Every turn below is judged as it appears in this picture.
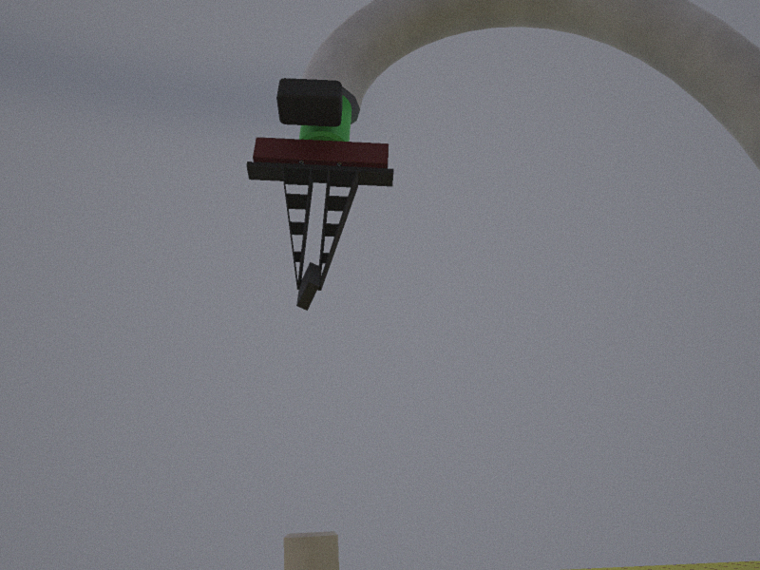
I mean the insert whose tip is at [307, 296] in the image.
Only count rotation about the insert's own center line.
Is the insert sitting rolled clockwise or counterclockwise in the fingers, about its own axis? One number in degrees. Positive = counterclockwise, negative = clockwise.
-23
